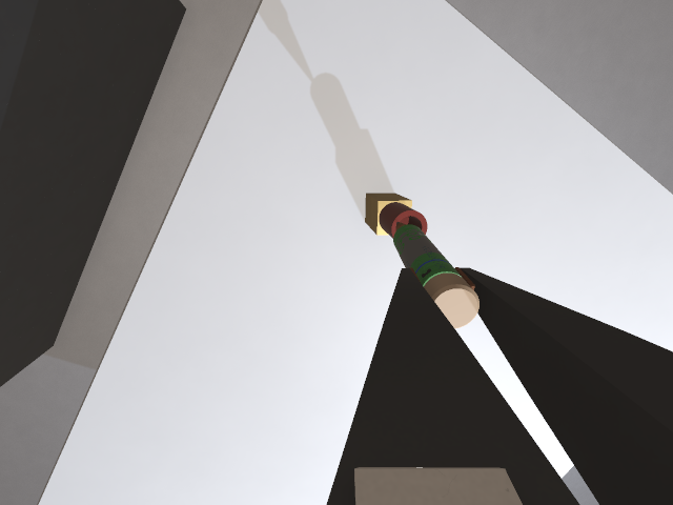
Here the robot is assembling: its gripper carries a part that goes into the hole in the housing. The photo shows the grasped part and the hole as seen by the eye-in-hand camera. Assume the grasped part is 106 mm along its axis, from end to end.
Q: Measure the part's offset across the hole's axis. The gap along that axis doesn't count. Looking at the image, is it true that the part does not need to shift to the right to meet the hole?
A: No

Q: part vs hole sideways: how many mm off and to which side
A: 8.3 mm, left

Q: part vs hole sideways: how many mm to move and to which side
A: 8.3 mm, right

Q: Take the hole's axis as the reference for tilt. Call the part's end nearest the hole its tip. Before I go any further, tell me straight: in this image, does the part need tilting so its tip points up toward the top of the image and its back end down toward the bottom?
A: No

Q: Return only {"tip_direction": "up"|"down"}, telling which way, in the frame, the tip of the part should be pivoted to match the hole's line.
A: {"tip_direction": "down"}

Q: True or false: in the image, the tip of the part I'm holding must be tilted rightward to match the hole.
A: False

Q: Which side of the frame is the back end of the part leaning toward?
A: Left

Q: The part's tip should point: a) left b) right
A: a

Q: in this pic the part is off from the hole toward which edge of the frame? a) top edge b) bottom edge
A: a

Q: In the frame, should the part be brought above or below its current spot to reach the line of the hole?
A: Below
